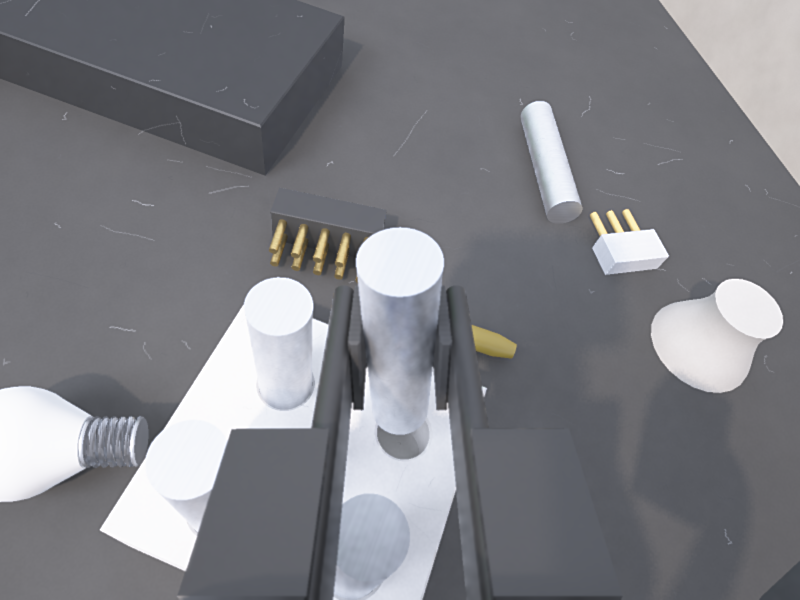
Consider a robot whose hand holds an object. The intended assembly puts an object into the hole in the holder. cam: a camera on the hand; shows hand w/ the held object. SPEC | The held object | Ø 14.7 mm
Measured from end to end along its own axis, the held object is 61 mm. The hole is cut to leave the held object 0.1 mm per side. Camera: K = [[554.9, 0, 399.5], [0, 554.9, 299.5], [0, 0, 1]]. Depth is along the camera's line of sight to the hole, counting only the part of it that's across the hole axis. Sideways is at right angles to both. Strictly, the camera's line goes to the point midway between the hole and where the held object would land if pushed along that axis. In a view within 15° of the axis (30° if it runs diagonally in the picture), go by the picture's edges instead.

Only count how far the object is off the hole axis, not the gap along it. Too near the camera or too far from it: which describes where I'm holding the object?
Too far from it.

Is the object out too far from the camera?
Yes

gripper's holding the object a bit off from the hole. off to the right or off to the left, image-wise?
to the left

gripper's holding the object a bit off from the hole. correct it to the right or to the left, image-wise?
to the right

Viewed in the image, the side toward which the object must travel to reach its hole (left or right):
Right

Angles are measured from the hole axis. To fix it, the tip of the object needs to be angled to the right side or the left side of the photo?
It needs to be angled to the left side.
